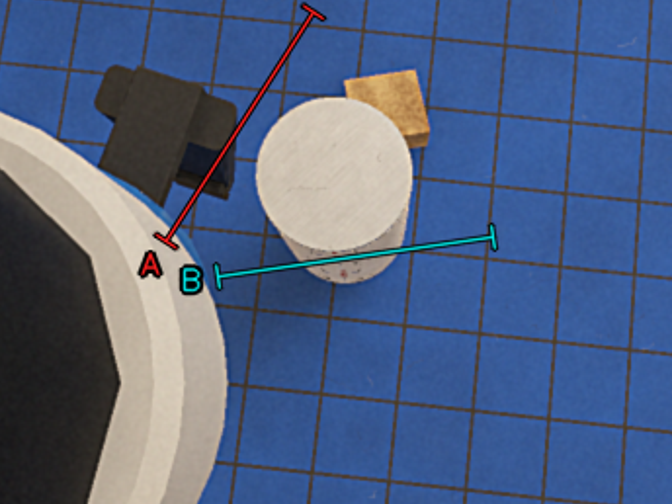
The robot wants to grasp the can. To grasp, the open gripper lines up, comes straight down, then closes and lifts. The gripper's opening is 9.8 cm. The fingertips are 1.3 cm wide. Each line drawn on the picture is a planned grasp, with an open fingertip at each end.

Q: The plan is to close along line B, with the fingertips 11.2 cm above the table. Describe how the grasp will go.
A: It slips out as the fingers close.
